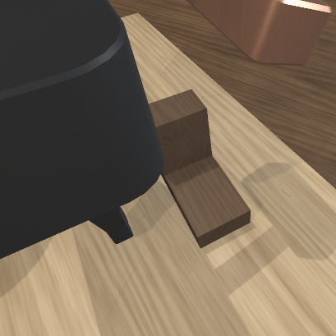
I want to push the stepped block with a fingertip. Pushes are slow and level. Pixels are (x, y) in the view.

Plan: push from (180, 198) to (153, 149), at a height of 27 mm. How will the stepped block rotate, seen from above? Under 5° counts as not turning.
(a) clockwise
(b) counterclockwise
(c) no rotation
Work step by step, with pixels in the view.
In the view, it goes mostly up.
The center of mass is at (190, 164). Projected to the push's height, it's at (188, 158).
The push's line passes left of the center of mass.
Pushing up, left of the center of mass, turns it clockwise.
Answer: a
